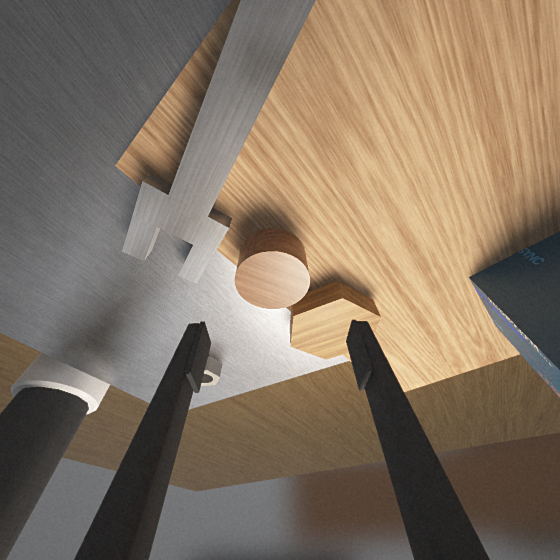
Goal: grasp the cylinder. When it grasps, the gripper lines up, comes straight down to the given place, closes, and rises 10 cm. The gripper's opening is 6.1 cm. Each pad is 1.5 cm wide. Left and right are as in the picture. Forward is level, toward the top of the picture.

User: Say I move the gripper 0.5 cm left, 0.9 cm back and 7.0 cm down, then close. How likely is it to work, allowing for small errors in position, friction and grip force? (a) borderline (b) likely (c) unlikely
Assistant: b

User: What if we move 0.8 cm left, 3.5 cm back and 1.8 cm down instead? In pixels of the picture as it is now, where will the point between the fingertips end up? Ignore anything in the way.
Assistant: [265, 345]

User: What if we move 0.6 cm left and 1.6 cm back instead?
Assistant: [267, 352]

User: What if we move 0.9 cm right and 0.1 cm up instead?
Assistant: [299, 332]

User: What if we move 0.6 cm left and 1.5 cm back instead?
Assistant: [265, 351]

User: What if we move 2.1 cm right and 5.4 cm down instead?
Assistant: [311, 260]

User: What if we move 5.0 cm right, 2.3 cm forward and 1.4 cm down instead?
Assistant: [396, 269]

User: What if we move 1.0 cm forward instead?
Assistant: [278, 315]

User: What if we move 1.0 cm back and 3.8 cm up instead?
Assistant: [279, 440]
